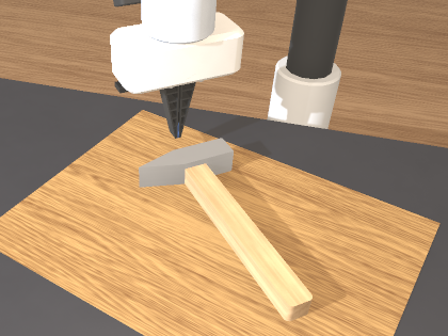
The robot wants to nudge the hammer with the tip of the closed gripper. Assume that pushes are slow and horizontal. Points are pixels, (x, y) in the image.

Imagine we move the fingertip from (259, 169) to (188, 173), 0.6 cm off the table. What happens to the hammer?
It slides along with almost no turn.

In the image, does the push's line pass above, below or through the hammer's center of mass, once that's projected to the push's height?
Through it

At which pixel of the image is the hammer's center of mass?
(197, 170)

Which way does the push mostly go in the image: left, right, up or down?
left
